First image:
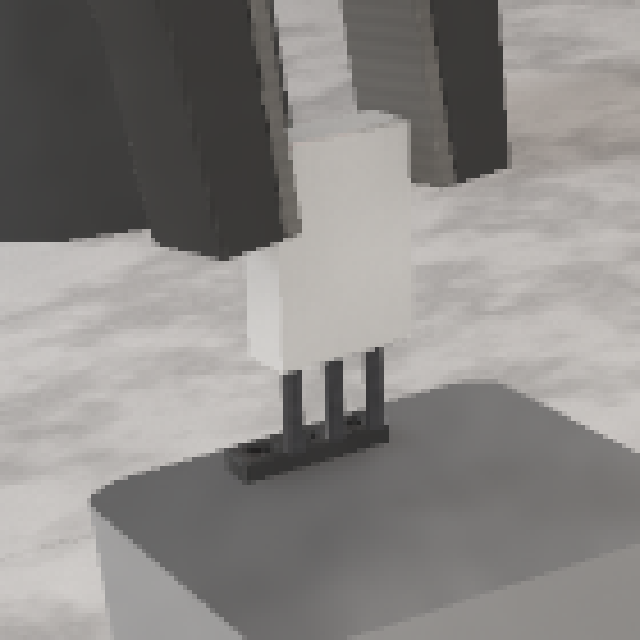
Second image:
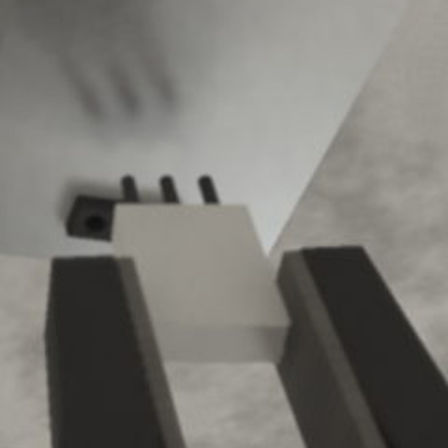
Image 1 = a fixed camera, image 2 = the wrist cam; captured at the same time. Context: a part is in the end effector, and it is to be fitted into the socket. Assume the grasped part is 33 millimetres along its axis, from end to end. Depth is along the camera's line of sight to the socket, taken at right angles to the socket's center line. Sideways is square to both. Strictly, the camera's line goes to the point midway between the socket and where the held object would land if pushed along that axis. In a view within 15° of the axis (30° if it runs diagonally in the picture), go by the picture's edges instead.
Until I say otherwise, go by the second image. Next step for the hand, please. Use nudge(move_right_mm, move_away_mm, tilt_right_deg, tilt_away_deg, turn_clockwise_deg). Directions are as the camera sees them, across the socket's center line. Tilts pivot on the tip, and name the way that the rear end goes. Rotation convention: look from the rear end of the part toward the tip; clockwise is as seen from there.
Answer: nudge(-6.7, 9.3, 2, 7, 13)
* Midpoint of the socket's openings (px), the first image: (305, 435)
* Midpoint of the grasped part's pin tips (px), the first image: (335, 438)
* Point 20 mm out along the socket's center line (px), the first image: (277, 255)
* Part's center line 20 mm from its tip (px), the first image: (329, 251)
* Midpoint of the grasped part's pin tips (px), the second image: (166, 181)
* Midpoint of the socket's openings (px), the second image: (128, 229)
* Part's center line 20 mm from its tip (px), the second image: (191, 272)
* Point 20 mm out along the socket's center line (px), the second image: (157, 332)
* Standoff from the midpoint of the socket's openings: 2.7 mm
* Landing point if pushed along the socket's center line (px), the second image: (162, 168)
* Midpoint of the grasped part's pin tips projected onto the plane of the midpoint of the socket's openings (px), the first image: (339, 463)

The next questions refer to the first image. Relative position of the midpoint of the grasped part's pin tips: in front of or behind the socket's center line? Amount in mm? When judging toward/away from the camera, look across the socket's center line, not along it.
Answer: 11.0 mm in front

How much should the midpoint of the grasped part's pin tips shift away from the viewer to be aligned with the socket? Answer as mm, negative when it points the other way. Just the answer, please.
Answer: 11.0

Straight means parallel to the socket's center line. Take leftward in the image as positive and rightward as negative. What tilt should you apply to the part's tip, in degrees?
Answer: -6°

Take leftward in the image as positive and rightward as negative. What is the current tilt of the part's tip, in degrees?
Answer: 6°
